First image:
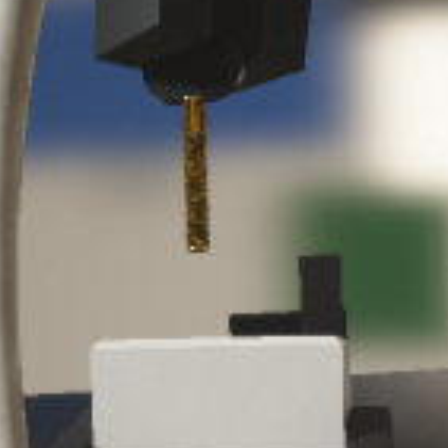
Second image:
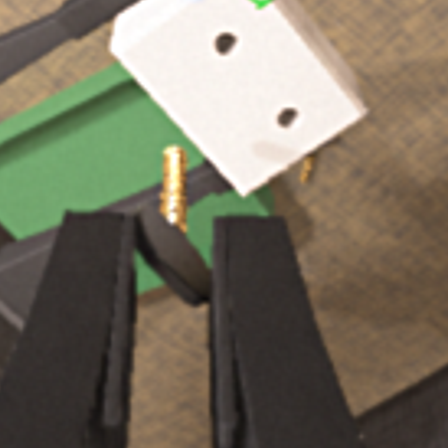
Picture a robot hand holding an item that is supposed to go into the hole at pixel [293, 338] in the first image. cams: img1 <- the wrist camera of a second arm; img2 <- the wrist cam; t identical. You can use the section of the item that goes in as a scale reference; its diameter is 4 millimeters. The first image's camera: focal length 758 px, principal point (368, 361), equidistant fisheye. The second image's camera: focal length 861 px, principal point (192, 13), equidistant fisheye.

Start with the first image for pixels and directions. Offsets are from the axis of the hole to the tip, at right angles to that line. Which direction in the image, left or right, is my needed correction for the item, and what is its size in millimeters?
Right, 15.8 mm
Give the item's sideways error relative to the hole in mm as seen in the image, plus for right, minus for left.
-15.8 mm
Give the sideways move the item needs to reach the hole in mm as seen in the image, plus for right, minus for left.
+15.8 mm
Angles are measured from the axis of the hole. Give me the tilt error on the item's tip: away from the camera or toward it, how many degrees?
Toward the camera, 3°
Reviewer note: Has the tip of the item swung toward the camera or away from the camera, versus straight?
The tip has swung 3° toward the camera.
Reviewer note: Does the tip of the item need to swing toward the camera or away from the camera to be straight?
The tip needs to swing 3° away from the camera.
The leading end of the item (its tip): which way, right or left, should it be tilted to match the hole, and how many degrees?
Left, 3°
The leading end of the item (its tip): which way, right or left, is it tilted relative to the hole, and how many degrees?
Right, 3°
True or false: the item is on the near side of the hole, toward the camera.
True
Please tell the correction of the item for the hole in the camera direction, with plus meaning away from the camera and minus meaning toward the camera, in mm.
+14.0 mm
